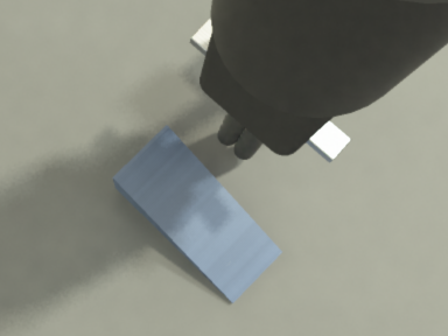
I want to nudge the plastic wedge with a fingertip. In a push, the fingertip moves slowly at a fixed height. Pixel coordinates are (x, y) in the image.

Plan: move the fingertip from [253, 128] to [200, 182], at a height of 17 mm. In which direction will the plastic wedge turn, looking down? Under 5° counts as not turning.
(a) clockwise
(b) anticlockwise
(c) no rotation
c
